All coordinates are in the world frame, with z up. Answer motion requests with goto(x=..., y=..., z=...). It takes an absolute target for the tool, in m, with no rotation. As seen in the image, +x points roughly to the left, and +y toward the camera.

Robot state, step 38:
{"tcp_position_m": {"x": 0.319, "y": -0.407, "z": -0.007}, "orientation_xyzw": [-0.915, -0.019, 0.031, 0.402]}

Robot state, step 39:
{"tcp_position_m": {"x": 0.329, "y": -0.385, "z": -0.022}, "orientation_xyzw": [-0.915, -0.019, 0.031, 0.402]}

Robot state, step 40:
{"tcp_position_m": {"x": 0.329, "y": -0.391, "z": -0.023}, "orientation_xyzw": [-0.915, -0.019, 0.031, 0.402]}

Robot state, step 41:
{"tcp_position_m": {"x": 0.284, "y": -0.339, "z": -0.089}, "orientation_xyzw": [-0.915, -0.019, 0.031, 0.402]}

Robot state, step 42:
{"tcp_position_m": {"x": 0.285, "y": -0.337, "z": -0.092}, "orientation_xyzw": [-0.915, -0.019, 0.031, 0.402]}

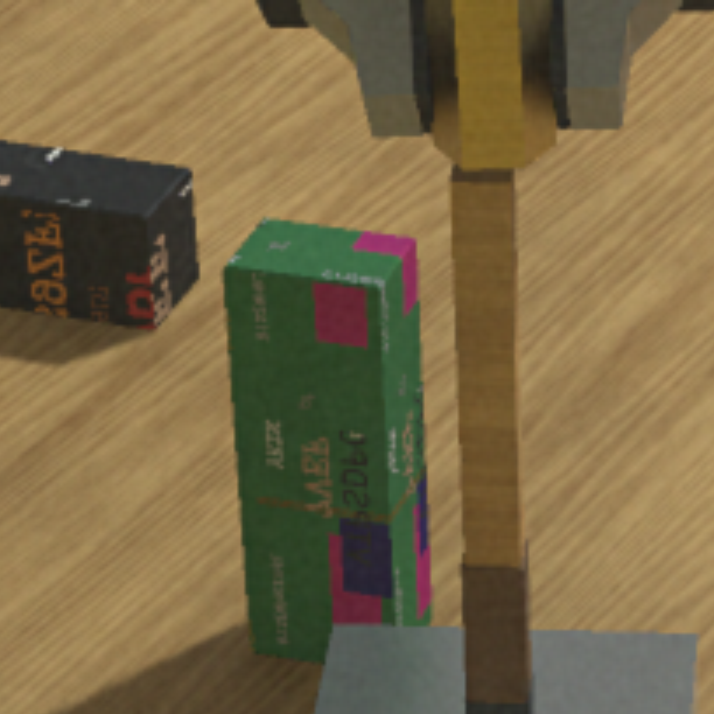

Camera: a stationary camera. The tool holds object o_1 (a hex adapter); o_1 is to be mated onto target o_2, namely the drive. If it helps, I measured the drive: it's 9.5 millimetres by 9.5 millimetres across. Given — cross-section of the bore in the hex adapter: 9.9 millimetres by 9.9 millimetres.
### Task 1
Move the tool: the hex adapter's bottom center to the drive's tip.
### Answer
goto(x=0.288, y=-0.342, z=-0.098)
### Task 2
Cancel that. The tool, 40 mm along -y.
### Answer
goto(x=0.285, y=-0.377, z=-0.092)
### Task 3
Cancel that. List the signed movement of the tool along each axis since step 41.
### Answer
{"x": 0.001, "y": 0.002, "z": -0.003}
